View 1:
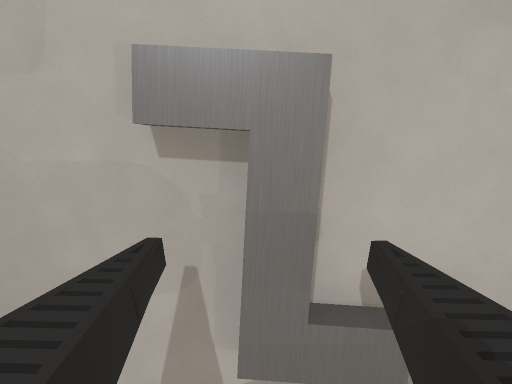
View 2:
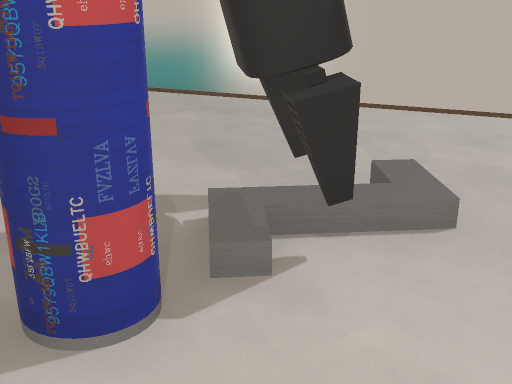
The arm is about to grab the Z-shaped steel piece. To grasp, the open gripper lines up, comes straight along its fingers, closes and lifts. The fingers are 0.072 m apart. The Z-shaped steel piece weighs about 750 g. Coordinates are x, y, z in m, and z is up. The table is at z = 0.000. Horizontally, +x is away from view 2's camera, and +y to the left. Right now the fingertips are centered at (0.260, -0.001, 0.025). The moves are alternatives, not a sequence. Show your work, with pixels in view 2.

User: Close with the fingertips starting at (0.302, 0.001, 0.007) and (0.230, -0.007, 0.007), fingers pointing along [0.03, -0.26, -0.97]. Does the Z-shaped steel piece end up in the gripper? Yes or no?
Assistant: Open fingertips: (308, 182) and (336, 229)
Their height above the table: 0.007 m
Way in: clear.
The fingers overlap it by 0.012 m from their tips.
Width at the pads: 0.026 m
Once gripped, the pads press on it head-on.
Weight: about 750 g
Center of mass: (330, 208)
The pads can hold that.
Answer: Yes

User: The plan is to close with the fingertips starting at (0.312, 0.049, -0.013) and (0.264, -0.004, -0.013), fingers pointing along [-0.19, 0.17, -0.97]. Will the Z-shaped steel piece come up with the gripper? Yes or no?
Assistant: Open fingertips: (229, 206) and (322, 237)
Their height above the table: -0.013 m
Way in: a finger hits the Z-shaped steel piece at (344, 184).
Answer: No

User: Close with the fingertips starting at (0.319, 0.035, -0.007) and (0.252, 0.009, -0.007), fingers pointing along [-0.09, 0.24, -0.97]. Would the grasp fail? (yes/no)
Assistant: Open fingertips: (252, 193) and (301, 236)
Their height above the table: -0.007 m
Way in: a finger hits the Z-shaped steel piece at (323, 193).
Answer: yes

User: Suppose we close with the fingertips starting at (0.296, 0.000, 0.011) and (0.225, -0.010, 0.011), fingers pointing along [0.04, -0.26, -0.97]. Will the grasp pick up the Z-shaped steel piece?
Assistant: Open fingertips: (310, 178) and (344, 226)
Their height above the table: 0.011 m
Way in: clear.
The fingers overlap it by 0.008 m from their tips.
Width at the pads: 0.027 m
Once gripped, the pads press on it head-on.
Weight: about 750 g
Center of mass: (330, 208)
The pads can hold that.
Answer: Yes.

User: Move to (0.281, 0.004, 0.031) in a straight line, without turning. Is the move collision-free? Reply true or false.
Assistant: Path of the gripper's tip: (319, 174) to (307, 153)
Height above the table: 0.025 m to 0.031 m
Nothing is in the way.
Answer: true

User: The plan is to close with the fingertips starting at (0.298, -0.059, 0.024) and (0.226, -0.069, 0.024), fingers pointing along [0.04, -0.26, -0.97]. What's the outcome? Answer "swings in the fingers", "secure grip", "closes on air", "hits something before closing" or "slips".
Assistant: Open fingertips: (411, 155) and (470, 198)
Their height above the table: 0.024 m
Way in: clear.
Between the pads: nothing. They close 0.006 m short of it.
Answer: closes on air
